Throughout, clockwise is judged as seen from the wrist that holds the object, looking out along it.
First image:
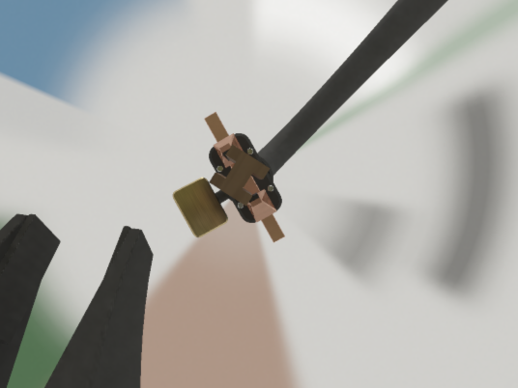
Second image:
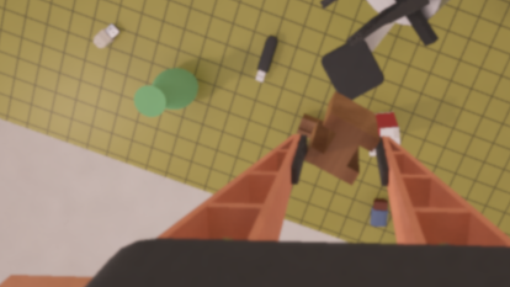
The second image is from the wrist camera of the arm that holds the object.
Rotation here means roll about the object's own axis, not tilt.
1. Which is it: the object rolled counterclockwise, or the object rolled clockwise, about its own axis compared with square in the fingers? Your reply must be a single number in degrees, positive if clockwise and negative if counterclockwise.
28.4

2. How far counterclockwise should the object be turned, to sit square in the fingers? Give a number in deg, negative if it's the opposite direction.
28.4
